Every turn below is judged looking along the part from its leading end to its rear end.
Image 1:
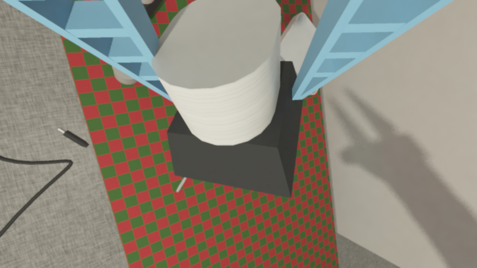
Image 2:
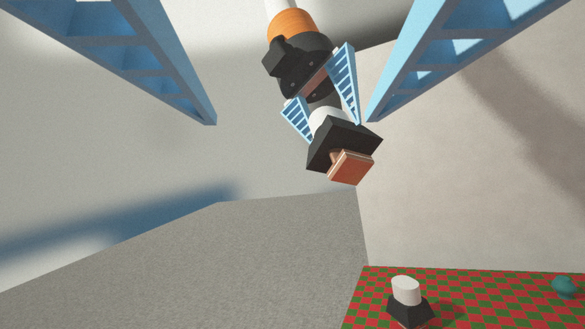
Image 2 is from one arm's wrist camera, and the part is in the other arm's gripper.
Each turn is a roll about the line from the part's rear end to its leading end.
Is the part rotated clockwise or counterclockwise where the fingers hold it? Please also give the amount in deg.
Counterclockwise, 15.0°

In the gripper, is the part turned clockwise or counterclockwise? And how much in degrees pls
Counterclockwise, 15.0°

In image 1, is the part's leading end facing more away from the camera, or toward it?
Away
